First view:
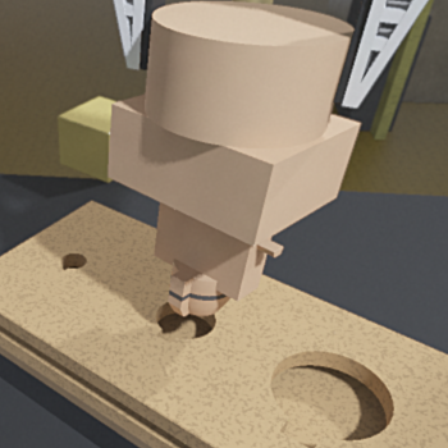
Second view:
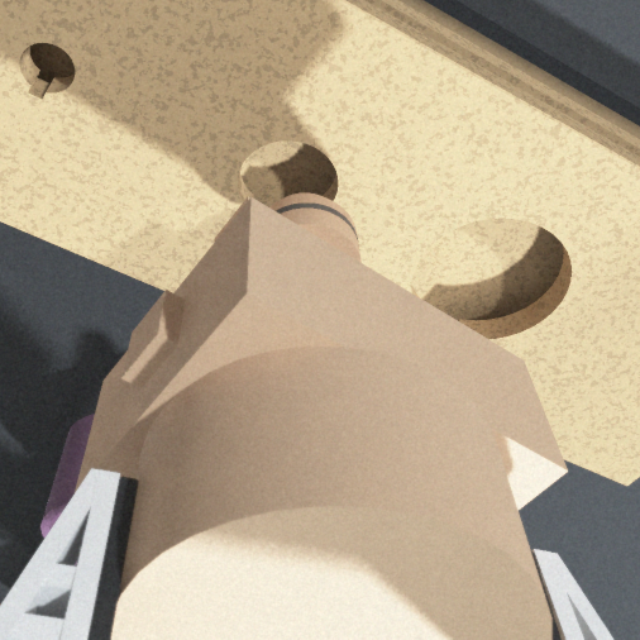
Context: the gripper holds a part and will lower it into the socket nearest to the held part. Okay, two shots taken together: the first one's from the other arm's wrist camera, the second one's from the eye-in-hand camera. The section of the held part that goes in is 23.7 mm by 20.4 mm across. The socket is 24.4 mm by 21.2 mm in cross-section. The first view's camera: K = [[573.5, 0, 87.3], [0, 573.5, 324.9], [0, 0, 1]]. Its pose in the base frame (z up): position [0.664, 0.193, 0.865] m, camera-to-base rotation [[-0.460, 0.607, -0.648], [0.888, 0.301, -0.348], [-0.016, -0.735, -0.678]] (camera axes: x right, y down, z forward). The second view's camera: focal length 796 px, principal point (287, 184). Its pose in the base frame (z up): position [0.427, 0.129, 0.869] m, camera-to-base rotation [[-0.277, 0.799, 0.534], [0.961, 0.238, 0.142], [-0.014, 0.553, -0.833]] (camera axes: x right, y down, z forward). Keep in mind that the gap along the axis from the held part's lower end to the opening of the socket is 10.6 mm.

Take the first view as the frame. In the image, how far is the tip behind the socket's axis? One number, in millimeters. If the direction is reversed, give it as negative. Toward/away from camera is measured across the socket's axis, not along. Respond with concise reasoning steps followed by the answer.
The first view: tip at (198, 301), socket at (185, 318)
The second view: tip at (303, 225), socket at (287, 184)
Let g be the gap along the axis, d the offset away from the first view's camera, and s the offset to the right in the first view
s ≈ 3.4 mm
In the first view it looks 6.1 mm out along the axis: 0.75 g + 0.66 d - 0.01 s = 6.1
In the second view it looks 8.2 mm out along the axis: 0.55 g - 0.83 d = 8.2
Solving: g = 10.7 mm, d = -2.8 mm
Answer: -2.8

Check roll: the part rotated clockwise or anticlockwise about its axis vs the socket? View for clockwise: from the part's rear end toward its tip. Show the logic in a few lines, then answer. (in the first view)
Across its tip, its midline runs from (180, 291) to (216, 312)
Matched to the socket, that would run from (179, 292) to (218, 311)
So it's rolled about 6° clockwise
Answer: Clockwise

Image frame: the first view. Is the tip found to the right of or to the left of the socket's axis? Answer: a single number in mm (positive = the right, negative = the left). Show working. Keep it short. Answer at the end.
Tip at (198, 301), socket at (185, 318)
Gap along the axis ≈ 10.6 mm
Pushed straight in, it lands at (194, 324)
Its miss has a component of 9.9 px to the right
Scale that way ≈ 2.9 px/mm
Offset = 9.9 / 2.9 = 3.4 mm
Answer: 3.4

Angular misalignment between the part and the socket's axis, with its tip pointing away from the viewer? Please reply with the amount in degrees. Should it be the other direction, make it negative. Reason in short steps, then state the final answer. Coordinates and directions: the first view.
Tip at (198, 301)
50 mm back along its center line: (224, 158)
If it were straight, that would be at (219, 163)
The difference has a component of 5.5 px away from the viewer
At about 1.66 px/mm, that's 5.5 / 1.66 = 3.3 mm
Its rear end leans asin(3.3 / 50) = 4° that way, so its tip points toward the viewer
Answer: -4

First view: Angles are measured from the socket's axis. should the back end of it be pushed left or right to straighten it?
left

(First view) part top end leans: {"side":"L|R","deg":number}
{"side":"R","deg":2}
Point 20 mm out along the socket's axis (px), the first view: (191, 273)
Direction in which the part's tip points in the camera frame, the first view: [-0.03, 0.77, 0.63]
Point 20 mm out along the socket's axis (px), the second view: (286, 242)
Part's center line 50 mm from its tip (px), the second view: (315, 411)
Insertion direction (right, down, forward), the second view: [0.01, -0.55, 0.83]
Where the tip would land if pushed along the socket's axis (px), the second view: (303, 195)

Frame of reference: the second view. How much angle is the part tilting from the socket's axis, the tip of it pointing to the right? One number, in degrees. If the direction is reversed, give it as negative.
-2

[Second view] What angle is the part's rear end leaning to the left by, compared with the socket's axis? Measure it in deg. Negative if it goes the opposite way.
-2

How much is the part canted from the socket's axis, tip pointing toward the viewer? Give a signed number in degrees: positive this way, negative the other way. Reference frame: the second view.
-4
